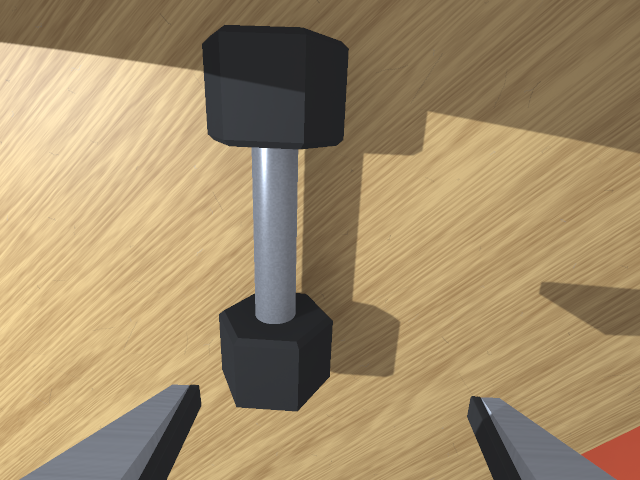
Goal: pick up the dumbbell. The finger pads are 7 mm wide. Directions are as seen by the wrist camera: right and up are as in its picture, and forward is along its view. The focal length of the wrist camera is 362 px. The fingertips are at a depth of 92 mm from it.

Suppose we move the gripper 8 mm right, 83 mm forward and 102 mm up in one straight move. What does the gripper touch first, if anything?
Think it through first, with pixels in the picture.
Path of the gripper's tip: (332, 399) to (343, 113)
Height above the table: 148 mm to 35 mm
After 104 mm, a finger hits the dumbbell at (263, 142).
Answer: The dumbbell

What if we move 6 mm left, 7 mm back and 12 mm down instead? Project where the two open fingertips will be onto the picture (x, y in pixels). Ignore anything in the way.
(165, 457) and (453, 471)

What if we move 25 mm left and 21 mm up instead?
(103, 314) and (367, 322)
